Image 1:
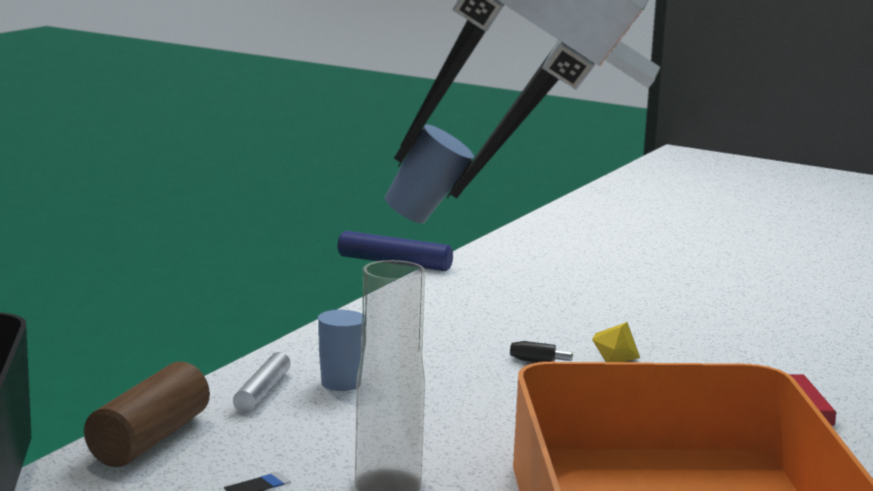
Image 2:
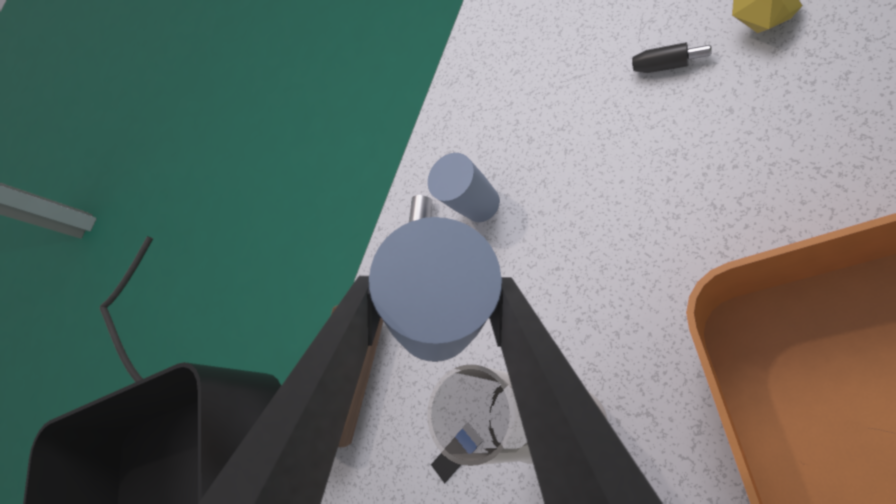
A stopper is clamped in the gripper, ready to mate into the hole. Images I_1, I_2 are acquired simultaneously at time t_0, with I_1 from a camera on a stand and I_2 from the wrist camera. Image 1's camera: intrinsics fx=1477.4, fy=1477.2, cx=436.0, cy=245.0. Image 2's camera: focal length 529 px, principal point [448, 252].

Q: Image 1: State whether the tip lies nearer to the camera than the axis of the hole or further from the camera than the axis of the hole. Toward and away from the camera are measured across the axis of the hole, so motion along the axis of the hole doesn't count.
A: further

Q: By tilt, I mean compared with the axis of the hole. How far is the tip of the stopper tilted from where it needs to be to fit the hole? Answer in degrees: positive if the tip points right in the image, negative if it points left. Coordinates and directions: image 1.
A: -30°

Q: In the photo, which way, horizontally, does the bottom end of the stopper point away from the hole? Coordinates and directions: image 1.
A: Left

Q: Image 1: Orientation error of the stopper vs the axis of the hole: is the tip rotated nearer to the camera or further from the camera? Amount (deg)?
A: further, 3 deg

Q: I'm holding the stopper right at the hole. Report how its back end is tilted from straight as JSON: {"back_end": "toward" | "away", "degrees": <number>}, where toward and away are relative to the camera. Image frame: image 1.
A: {"back_end": "toward", "degrees": 3}

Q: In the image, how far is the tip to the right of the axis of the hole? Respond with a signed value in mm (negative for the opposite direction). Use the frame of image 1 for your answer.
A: 4.0

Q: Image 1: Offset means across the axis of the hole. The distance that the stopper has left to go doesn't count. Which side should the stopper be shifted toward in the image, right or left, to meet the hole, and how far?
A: Left, 4.0 mm
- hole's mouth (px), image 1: [394, 269]
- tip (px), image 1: [404, 209]
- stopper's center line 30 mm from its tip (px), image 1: [438, 157]
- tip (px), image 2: [435, 320]
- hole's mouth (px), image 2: [469, 413]
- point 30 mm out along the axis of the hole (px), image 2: [415, 408]
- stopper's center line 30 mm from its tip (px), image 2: [435, 290]
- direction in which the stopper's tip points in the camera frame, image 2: [-0.03, 0.35, 0.94]
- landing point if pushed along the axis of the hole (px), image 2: [471, 334]
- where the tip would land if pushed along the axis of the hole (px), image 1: [403, 255]

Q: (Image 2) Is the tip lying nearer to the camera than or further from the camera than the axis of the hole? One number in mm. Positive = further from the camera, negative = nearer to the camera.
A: 4.8

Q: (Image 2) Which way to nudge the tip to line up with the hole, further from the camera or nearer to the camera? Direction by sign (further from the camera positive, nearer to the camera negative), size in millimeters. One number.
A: -4.8
